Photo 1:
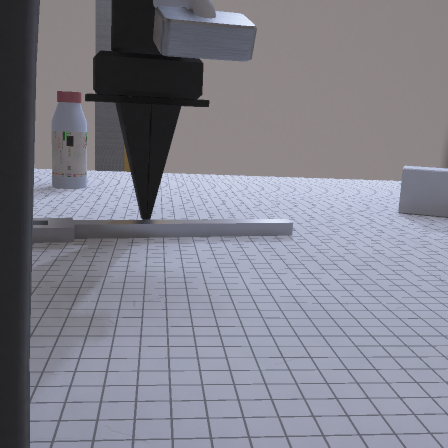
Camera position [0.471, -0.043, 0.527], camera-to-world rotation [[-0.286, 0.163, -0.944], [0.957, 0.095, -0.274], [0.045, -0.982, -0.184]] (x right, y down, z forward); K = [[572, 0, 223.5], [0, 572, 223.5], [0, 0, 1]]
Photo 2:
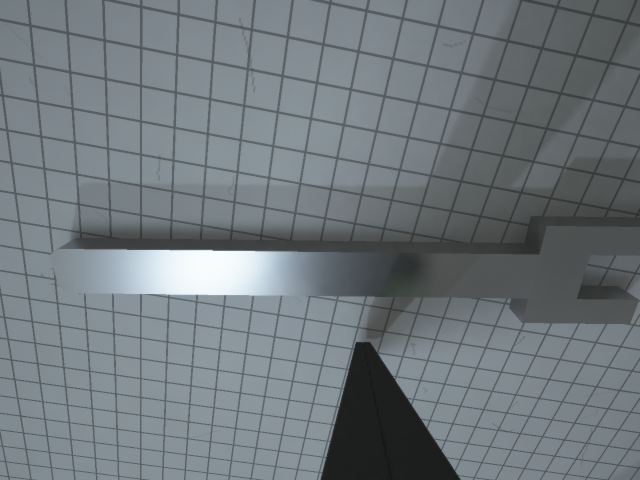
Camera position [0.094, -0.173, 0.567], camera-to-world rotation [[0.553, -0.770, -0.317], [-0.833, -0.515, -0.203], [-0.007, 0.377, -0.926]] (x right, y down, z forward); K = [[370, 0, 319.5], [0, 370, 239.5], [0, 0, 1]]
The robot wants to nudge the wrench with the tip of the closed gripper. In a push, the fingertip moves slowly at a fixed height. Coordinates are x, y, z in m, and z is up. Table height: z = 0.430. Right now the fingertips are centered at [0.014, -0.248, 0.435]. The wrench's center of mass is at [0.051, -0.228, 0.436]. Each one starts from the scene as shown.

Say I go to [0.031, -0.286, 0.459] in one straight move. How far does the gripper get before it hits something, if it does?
All the way

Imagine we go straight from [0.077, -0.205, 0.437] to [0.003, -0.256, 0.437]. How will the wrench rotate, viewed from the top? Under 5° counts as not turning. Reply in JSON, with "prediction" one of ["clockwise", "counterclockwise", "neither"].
{"prediction": "counterclockwise"}

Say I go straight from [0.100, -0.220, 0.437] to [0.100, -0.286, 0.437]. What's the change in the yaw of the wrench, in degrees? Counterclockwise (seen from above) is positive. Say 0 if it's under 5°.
-7

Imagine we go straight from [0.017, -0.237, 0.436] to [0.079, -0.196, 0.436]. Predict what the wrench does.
It slides, and turns clockwise by about 30° (seen from above).

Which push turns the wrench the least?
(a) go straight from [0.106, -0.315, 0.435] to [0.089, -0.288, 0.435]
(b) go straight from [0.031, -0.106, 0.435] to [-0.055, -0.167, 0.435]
(a)

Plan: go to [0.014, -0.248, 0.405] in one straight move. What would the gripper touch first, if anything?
The table
